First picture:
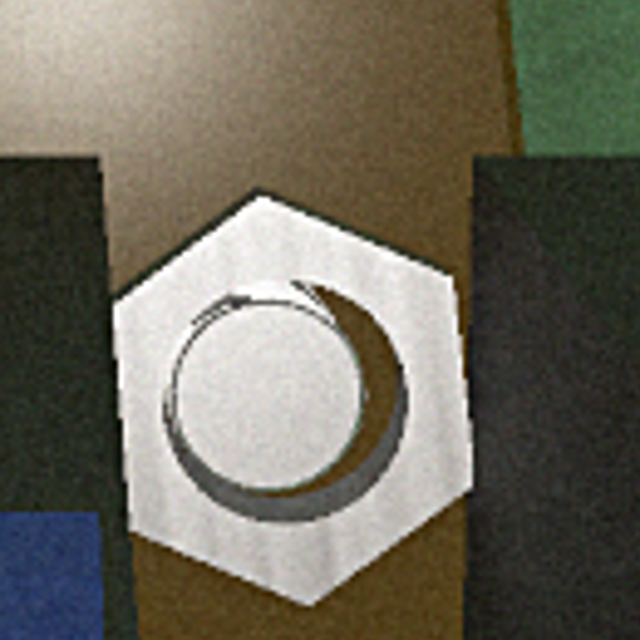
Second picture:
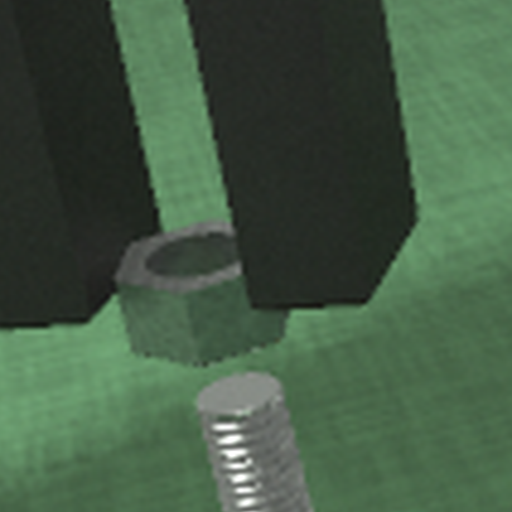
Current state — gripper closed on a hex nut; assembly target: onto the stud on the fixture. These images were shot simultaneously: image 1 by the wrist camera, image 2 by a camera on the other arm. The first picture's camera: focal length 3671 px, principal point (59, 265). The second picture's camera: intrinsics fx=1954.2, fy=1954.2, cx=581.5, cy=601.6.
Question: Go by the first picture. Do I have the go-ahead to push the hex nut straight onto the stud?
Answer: No. Shift the hex nut 1.7 mm toward the bottom of the picture. Then guide it straight on.
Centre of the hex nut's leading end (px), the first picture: (280, 381)
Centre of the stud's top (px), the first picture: (267, 396)
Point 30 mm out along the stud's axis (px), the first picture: (308, 481)
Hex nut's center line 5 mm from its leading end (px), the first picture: (282, 393)
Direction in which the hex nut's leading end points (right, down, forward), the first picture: [0.03, -0.08, 1.00]
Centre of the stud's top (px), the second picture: (238, 392)
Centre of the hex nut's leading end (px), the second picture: (214, 328)
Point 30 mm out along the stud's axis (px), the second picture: (170, 131)
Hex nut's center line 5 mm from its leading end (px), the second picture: (204, 285)
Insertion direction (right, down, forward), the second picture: [0.13, 0.82, 0.56]
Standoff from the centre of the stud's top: 8.7 mm
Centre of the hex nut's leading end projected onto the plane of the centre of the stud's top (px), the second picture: (233, 400)
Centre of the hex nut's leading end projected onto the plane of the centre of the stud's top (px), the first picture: (269, 361)
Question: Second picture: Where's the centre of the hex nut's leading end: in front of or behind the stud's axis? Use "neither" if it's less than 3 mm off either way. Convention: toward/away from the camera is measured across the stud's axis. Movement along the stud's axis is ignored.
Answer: neither
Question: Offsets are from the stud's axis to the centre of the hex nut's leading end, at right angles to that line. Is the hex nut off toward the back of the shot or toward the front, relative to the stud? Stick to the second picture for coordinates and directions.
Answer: Toward the front
